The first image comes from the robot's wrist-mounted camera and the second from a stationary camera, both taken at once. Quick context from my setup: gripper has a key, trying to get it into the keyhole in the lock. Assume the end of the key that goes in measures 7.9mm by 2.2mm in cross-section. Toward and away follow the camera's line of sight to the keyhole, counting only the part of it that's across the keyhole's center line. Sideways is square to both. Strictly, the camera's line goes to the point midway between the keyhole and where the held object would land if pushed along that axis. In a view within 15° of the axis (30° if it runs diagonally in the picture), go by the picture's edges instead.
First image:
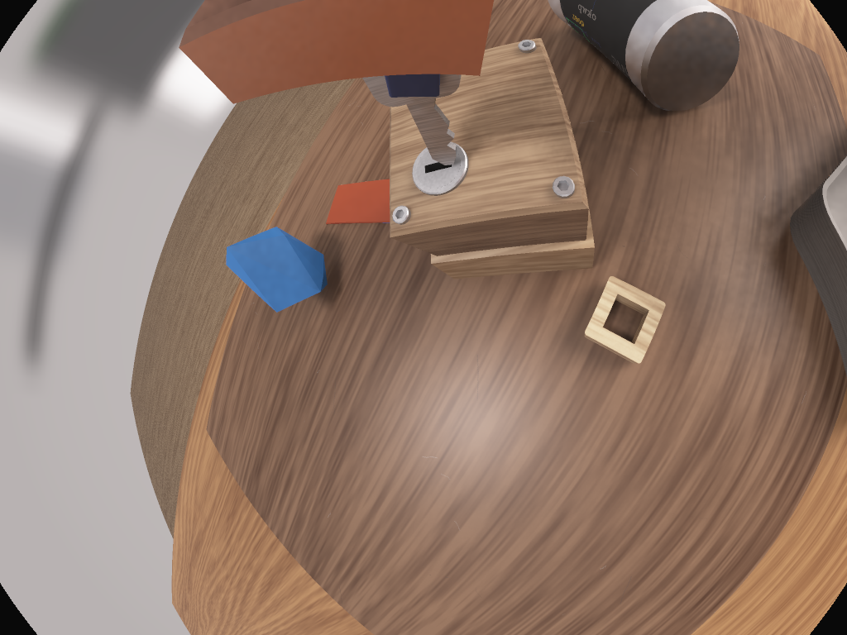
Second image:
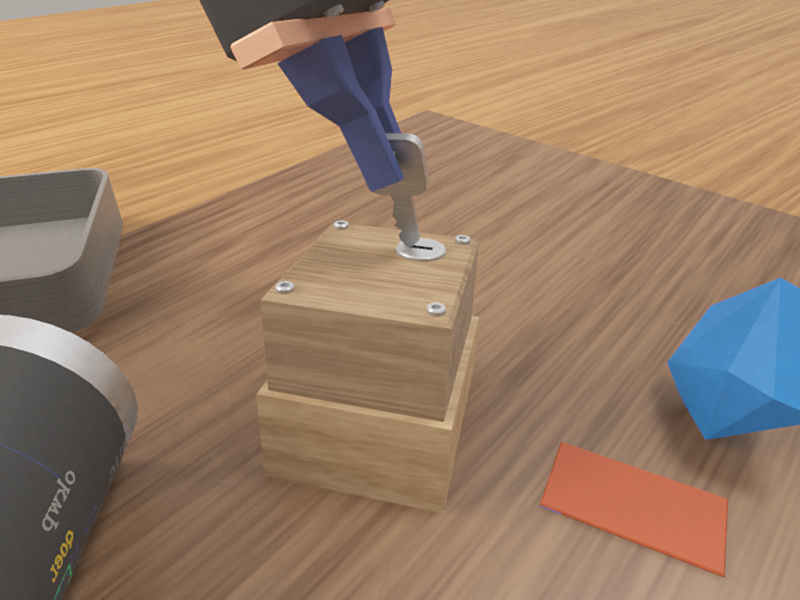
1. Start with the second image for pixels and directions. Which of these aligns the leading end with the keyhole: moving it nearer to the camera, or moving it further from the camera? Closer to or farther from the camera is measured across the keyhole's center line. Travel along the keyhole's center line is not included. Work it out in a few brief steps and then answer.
The second image: leading end at (410, 244), keyhole at (421, 247)
The first image: leading end at (449, 162), keyhole at (438, 166)
Let g be the gap along the axis, d the offset away from the second image's camera, and s the offset to the right in the second image
s ≈ -3.8 mm
In the second image it looks 0.9 mm out along the axis: 0.92 g + 0.4 d = 0.9
In the first image it looks -1.5 mm out along the axis: 0.6 g - 0.72 d + 0.34 s = -1.5
Solving: g = 0.6 mm, d = 0.8 mm
So: Nearer
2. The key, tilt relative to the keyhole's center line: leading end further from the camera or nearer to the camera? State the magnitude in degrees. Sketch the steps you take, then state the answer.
If it were straight, the key would be seen about 67° from end-on
It's seen about 50° from end-on
Its back end leans 67 - 50 = 17° nearer to the camera, so its leading end points further from the camera
So: Further, 17°
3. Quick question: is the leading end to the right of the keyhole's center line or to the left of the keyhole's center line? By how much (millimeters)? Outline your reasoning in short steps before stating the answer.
Leading end at (410, 244), keyhole at (421, 247)
Gap along the axis ≈ 0.7 mm
Pushed straight in, it lands at (410, 246)
Its miss has a component of 11.1 px to the left
Scale that way ≈ 2.9 px/mm
Offset = 11.1 / 2.9 = 3.8 mm
So: Left, 3.8 mm
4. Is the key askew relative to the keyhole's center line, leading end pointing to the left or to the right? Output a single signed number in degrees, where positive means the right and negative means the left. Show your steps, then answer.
Leading end at (410, 244)
30 mm back along its center line: (394, 171)
If it were straight, that would be at (413, 158)
The difference has a component of 17.7 px to the left
At about 3.16 px/mm, that's 17.7 / 3.16 = 5.6 mm
Its back end leans asin(5.6 / 30) = 11° that way, so its leading end points to the right
So: +11
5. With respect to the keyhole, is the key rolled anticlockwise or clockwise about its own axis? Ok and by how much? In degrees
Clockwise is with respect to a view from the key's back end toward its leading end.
Clockwise, 3°
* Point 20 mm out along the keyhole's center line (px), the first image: (400, 132)
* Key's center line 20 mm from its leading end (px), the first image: (425, 104)
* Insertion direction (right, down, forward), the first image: [0.47, 0.00, 0.88]
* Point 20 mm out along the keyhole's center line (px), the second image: (424, 191)
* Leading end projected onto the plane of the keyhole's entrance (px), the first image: (450, 163)
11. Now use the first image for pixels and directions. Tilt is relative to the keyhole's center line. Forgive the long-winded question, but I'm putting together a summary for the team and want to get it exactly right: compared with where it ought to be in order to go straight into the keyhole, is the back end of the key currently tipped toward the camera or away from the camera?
Away
